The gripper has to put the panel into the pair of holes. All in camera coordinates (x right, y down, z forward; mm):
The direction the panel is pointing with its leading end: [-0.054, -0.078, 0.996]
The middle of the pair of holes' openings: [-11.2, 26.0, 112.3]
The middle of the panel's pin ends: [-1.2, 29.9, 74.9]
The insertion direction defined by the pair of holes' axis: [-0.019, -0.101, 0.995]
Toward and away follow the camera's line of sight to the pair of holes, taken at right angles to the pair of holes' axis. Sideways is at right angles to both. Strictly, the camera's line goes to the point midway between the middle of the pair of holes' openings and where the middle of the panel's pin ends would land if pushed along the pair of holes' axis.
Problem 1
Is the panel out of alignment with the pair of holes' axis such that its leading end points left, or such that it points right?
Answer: Left

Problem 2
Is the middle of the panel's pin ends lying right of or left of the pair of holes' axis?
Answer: Right

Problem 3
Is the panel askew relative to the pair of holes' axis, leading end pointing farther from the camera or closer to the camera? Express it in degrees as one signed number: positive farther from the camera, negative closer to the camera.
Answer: 2
